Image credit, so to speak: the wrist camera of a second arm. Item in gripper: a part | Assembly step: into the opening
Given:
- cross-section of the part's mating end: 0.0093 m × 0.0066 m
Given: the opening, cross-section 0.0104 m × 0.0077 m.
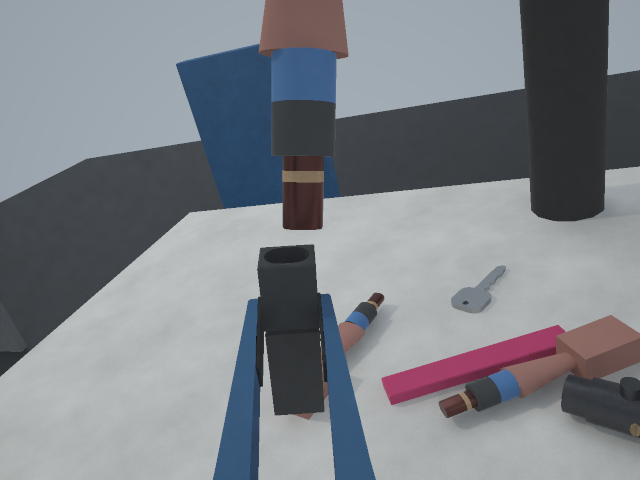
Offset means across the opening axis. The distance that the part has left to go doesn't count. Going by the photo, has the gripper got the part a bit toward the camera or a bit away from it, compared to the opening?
A bit away from the camera, 1.6 mm.

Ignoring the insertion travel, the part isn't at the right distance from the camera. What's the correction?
Bring it closer to the camera.

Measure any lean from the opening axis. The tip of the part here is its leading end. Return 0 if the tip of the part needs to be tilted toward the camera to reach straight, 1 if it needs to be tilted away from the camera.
1

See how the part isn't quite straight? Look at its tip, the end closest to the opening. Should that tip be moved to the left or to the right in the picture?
Right

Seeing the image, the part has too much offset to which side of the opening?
The right
